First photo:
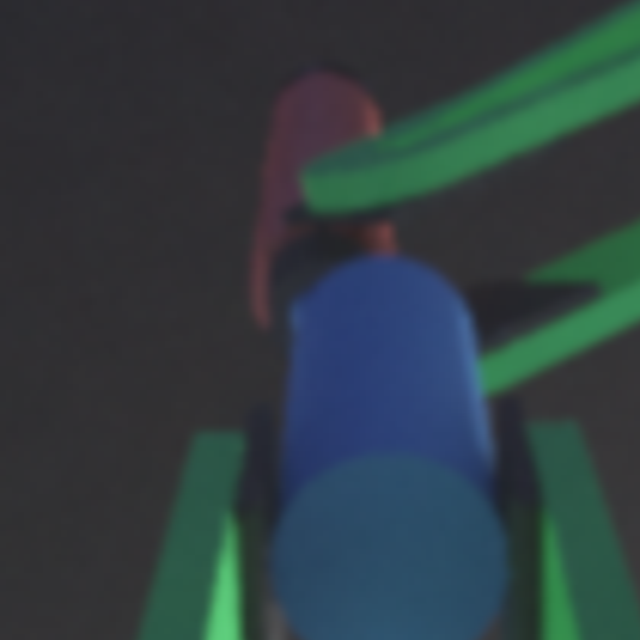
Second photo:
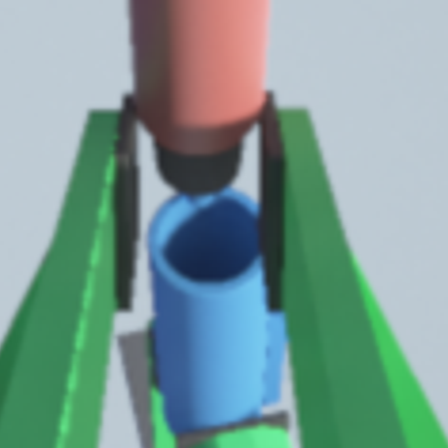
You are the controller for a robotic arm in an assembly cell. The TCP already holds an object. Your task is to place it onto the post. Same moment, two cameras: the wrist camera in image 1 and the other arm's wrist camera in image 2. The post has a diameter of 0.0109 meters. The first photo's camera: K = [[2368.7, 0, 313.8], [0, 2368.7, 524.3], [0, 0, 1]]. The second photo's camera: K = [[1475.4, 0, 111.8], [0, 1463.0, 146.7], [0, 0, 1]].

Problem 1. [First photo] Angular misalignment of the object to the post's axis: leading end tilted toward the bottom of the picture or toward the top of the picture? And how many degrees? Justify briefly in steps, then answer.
Leading end at (383, 342)
50 mm back along its center line: (388, 541)
If it were straight, that would be at (400, 530)
The difference has a component of 11.0 px toward the bottom of the picture
At about 14.76 px/mm, that's 11.0 / 14.76 = 0.7 mm
Its back end leans asin(0.7 / 50) = 1° that way, so its leading end points toward the top of the picture
Final answer: 1° up

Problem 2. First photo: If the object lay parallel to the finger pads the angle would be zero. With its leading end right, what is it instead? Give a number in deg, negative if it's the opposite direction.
0

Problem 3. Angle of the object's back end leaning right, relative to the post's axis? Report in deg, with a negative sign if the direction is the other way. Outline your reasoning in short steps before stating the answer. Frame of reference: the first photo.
Leading end at (383, 342)
50 mm back along its center line: (388, 541)
If it were straight, that would be at (400, 530)
The difference has a component of 12.0 px left
At about 15.58 px/mm, that's 12.0 / 15.58 = 0.8 mm
Its back end leans asin(0.8 / 50) = 1° that way, so its leading end points right
Final answer: -1

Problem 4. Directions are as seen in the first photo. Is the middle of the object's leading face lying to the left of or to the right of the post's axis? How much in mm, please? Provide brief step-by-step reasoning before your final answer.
Leading end at (383, 342), post at (323, 337)
Gap along the axis ≈ 1.7 mm
Pushed straight on, it lands at (382, 337)
Its miss has a component of 59.7 px right
Scale that way ≈ 11.78 px/mm
Offset = 59.7 / 11.78 = 5.1 mm
Final answer: 5.1 mm right
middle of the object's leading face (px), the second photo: (210, 238)
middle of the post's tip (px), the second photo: (198, 194)
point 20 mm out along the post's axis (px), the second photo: (198, 271)
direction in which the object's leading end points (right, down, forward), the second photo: [-0.06, -0.51, -0.86]
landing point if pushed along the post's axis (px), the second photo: (210, 231)
